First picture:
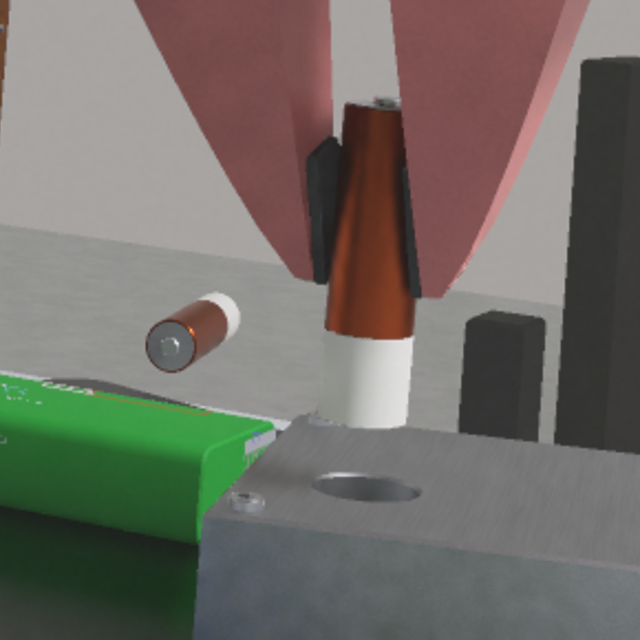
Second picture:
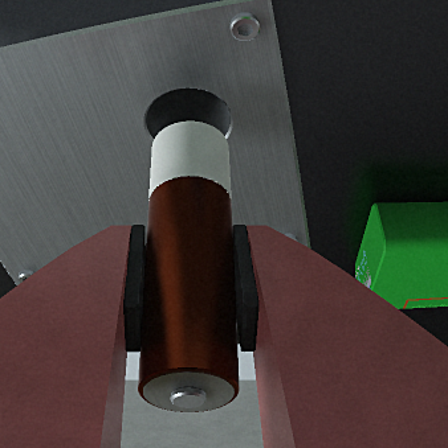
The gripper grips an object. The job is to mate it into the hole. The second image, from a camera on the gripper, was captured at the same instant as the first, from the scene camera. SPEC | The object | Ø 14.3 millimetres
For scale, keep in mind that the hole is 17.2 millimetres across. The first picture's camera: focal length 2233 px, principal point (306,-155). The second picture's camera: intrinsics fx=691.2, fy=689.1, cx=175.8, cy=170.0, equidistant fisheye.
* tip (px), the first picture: (361,419)
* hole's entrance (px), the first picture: (365,487)
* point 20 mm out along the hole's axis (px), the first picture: (375,361)
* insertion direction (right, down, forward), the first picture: [-0.08, 1.00, -0.04]
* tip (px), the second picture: (190,148)
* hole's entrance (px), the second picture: (188,122)
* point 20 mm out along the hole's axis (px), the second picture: (189,195)
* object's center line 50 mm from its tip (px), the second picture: (188,393)
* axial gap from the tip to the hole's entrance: 11 mm
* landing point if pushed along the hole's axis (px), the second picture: (189,109)
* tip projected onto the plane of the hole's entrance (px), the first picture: (355,491)
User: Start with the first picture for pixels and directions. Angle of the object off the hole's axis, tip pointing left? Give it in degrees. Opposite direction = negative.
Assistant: 1
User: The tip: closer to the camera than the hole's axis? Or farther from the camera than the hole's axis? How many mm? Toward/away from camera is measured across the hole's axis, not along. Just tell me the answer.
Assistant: closer, 3 mm
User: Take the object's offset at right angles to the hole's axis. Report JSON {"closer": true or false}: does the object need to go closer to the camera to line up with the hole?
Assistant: {"closer": false}
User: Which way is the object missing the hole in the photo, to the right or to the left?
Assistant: It's missing it to the left.
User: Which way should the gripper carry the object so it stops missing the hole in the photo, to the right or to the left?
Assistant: It should carry it to the right.
